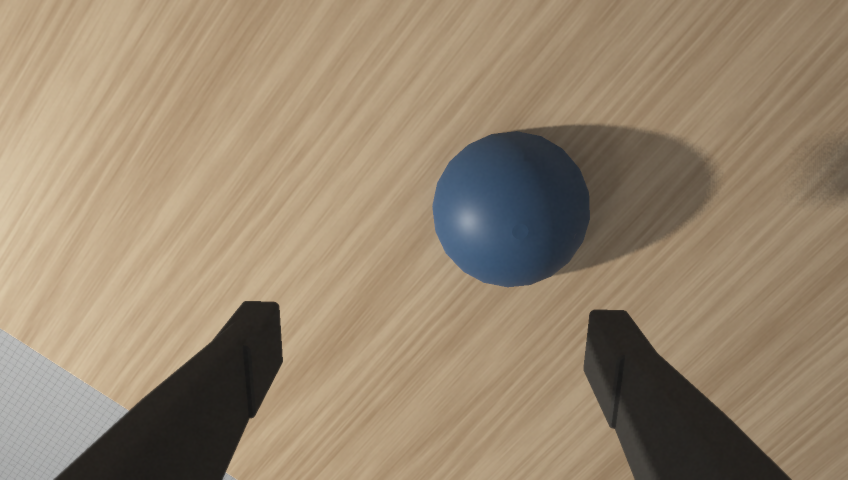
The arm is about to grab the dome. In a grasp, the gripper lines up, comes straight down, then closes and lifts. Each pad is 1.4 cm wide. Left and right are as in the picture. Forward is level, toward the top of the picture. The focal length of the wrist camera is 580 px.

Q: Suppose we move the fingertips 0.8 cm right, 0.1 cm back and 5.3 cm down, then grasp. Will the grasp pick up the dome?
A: No.

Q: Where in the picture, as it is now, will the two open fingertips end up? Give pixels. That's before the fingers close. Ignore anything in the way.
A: (348, 263) and (572, 268)

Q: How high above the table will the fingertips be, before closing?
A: 1.8 cm

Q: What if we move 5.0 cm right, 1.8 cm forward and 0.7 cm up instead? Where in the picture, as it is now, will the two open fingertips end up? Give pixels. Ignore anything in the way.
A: (493, 277) and (831, 284)

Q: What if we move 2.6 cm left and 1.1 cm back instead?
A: (182, 372) and (477, 380)

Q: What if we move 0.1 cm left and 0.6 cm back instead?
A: (279, 355) and (579, 363)

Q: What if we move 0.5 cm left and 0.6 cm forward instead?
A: (260, 310) and (568, 317)

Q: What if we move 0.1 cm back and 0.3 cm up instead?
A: (278, 344) and (588, 352)

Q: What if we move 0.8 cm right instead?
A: (315, 333) and (619, 341)
